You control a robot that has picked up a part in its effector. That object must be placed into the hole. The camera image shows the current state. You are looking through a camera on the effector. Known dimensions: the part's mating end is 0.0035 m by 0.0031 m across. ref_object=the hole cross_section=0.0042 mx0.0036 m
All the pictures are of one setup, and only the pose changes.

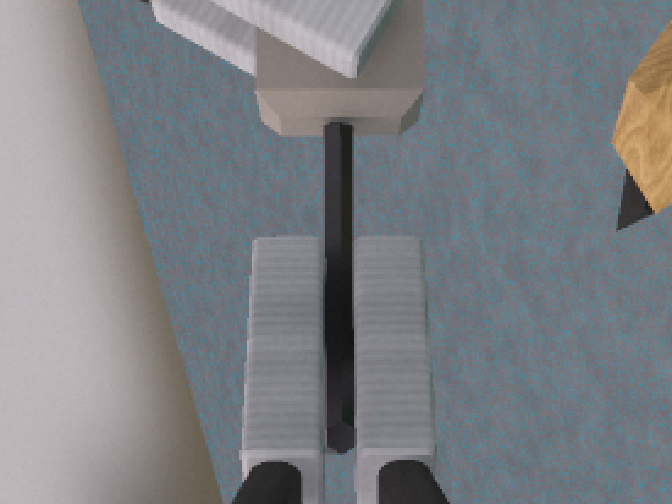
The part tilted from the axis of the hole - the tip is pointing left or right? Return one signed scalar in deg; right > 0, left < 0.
0.0
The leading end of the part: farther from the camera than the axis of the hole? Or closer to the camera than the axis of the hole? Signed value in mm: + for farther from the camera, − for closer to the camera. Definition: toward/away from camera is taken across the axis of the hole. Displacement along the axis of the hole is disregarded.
-3.8
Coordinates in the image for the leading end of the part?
(337, 125)
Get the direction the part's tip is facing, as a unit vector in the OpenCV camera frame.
[-0.01, -0.99, 0.12]

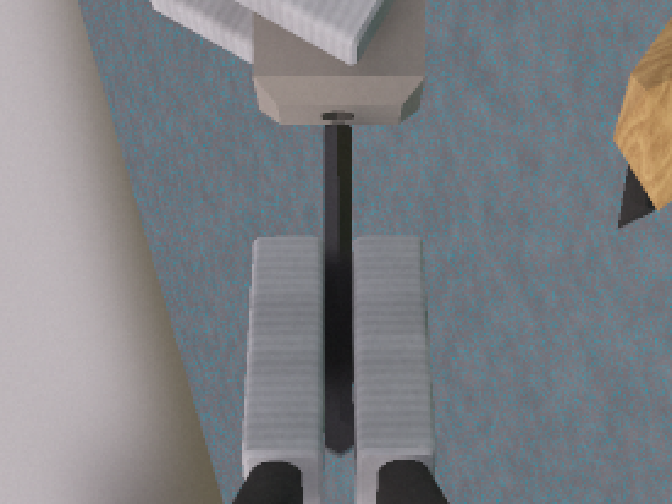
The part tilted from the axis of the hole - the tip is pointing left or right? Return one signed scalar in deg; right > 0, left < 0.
0.0
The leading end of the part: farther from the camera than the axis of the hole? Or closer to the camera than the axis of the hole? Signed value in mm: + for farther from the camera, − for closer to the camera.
0.0
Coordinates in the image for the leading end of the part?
(337, 126)
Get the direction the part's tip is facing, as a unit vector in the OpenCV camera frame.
[-0.01, -0.99, 0.16]

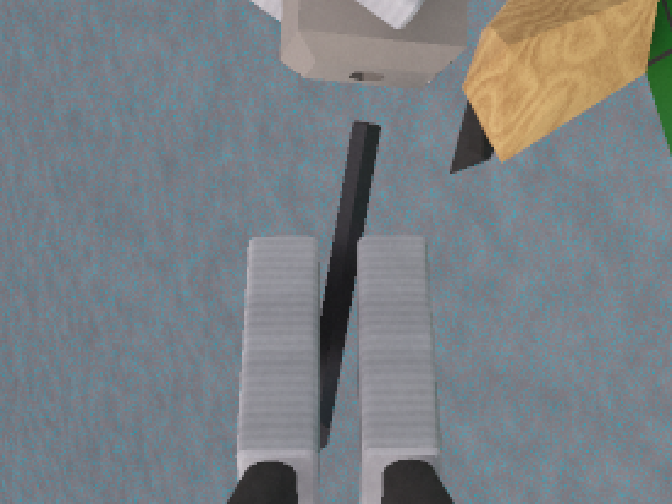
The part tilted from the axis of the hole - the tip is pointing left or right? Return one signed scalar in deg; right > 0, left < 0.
7.3
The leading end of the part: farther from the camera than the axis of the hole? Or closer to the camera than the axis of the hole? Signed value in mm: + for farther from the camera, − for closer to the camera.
-2.3
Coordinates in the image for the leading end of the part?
(367, 123)
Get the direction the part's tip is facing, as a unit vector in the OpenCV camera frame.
[0.17, -0.98, -0.06]

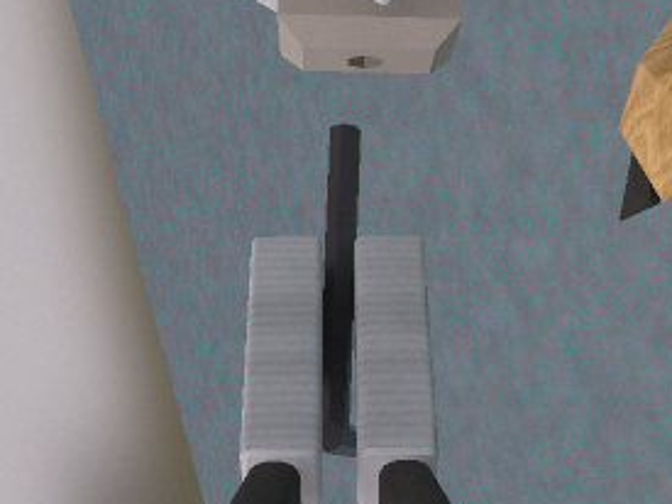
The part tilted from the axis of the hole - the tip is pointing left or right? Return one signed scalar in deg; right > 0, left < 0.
1.7
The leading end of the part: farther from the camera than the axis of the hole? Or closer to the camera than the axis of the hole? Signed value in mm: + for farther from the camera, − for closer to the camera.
9.9
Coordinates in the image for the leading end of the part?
(345, 127)
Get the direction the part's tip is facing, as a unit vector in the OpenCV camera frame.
[0.03, -0.99, 0.16]

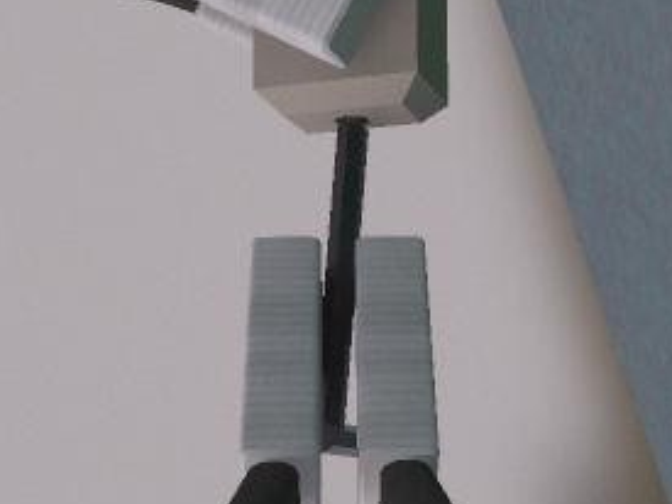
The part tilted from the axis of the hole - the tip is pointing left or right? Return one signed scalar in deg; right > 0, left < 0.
4.8
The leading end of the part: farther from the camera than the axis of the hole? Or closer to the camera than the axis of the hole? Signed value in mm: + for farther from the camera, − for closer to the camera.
1.3
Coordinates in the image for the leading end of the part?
(353, 126)
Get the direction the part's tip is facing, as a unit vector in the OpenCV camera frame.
[0.07, -0.99, 0.14]
